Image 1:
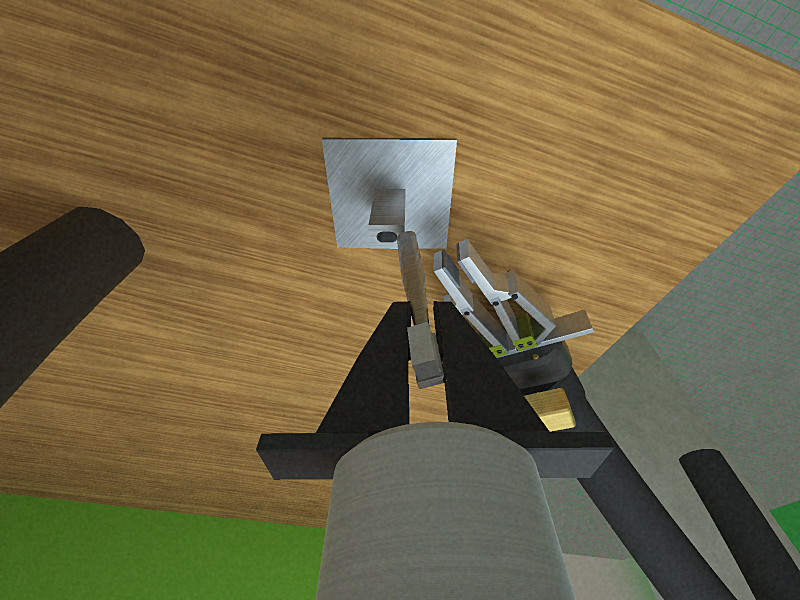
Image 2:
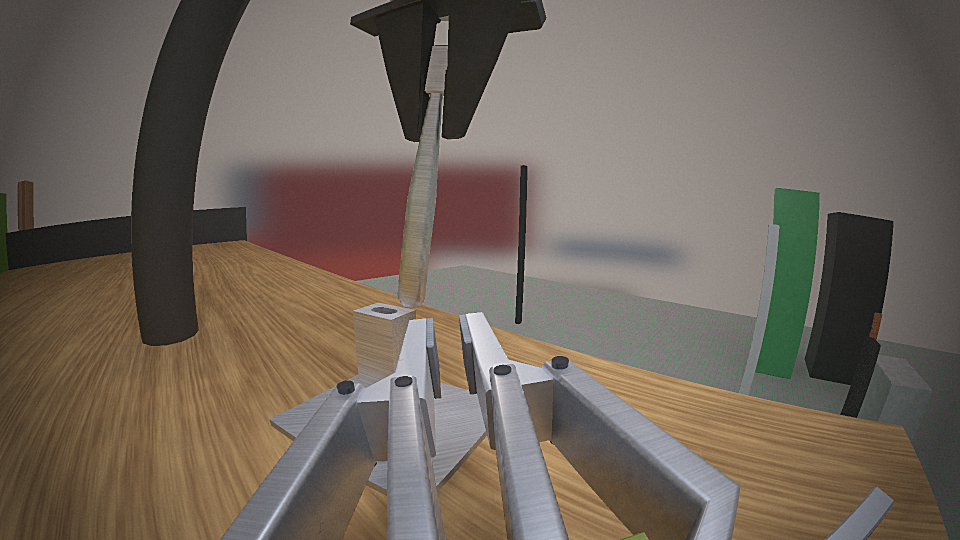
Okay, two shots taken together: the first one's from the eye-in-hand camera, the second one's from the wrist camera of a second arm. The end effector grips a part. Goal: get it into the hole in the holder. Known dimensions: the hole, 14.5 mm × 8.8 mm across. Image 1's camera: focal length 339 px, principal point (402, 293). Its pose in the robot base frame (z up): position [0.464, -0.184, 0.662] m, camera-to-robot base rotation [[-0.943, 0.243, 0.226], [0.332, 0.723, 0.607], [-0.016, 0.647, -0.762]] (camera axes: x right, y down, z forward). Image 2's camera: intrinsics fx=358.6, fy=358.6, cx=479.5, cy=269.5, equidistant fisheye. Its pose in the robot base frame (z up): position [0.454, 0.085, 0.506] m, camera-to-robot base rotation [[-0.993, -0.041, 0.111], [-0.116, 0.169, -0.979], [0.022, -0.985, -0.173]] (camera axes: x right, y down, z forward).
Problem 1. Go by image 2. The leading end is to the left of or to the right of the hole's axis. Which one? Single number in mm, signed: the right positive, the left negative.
12.8

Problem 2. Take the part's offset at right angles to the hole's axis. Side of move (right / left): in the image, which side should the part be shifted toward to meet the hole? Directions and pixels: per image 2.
Left

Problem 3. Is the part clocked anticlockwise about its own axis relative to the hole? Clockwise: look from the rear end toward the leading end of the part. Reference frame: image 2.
yes

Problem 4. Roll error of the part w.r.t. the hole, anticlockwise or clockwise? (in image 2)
anticlockwise

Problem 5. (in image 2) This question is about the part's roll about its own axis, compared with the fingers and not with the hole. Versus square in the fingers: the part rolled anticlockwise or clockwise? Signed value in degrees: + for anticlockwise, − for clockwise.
18

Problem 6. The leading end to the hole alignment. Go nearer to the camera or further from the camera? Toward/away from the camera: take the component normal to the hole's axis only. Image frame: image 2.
further

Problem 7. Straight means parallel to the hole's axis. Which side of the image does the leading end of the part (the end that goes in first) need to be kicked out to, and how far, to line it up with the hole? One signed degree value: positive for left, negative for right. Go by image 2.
-6°

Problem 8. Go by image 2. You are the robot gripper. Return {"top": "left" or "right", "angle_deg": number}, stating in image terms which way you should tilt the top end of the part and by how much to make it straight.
{"top": "left", "angle_deg": 6}

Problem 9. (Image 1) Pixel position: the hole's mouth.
(386, 237)

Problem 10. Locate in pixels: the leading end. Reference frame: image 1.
(405, 234)

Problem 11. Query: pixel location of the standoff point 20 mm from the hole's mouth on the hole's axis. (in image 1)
(385, 253)

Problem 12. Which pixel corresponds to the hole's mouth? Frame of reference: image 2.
(384, 310)

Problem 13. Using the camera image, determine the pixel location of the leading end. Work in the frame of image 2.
(410, 306)

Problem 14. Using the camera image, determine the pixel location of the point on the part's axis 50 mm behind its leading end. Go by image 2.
(421, 199)

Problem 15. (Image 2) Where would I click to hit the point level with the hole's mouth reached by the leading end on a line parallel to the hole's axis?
(410, 312)

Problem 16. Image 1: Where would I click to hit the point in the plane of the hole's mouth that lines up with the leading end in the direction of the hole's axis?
(405, 232)
